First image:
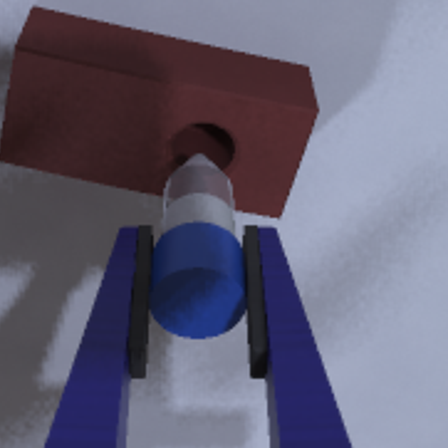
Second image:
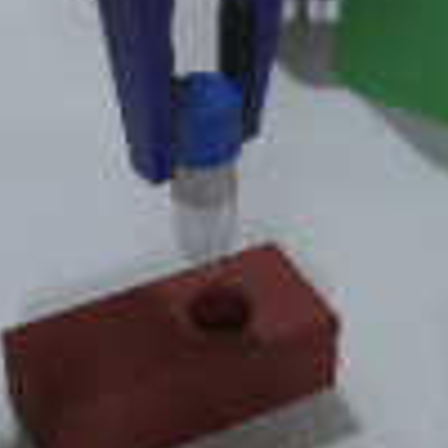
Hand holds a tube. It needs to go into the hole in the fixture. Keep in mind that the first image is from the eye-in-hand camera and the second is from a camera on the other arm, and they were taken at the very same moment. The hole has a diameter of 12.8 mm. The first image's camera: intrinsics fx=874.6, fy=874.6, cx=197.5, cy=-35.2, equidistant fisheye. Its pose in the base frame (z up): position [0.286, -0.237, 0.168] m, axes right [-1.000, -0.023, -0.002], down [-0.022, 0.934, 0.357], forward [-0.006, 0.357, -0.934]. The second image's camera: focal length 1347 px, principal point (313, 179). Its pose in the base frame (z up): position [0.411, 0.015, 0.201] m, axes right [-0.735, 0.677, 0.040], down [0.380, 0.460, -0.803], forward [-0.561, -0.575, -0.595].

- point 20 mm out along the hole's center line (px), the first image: (203, 212)
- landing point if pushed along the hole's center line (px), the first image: (199, 139)
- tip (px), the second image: (206, 273)
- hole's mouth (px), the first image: (203, 153)
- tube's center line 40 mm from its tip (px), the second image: (200, 100)

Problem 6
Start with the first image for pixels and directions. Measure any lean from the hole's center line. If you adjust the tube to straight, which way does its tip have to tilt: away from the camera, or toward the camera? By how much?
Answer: Toward the camera, 2 degrees

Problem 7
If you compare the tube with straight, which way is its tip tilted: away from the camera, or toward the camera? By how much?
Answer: Away from the camera, 2 degrees

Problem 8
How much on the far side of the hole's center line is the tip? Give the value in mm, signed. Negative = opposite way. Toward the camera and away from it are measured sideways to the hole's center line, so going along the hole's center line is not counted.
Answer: -3.2

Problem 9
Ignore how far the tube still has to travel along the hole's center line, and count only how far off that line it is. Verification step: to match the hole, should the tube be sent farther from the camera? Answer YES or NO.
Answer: YES
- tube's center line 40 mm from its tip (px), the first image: (197, 297)
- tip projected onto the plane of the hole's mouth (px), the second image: (207, 301)
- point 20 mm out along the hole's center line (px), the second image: (220, 229)
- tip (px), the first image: (199, 160)

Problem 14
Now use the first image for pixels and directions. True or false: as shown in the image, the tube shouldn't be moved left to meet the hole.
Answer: True

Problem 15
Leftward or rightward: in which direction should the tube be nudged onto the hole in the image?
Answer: Rightward
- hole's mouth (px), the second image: (220, 307)
